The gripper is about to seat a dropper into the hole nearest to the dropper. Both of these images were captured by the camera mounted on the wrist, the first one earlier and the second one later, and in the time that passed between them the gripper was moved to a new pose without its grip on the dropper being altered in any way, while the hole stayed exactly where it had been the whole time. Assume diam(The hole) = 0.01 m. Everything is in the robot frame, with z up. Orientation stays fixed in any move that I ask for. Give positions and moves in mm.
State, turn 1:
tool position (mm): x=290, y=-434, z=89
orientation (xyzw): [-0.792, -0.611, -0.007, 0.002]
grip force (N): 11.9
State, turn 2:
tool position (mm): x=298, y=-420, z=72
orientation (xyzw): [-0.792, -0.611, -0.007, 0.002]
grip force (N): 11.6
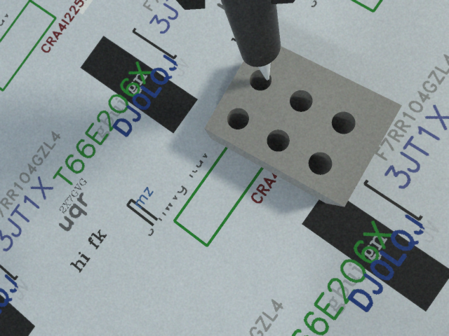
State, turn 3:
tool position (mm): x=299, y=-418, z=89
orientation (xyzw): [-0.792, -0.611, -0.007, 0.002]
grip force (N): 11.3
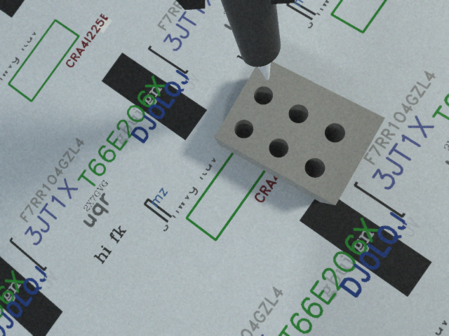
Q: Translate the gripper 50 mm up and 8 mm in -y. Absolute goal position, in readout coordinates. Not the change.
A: x=299, y=-426, z=139

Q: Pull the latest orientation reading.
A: [-0.792, -0.611, -0.007, 0.002]
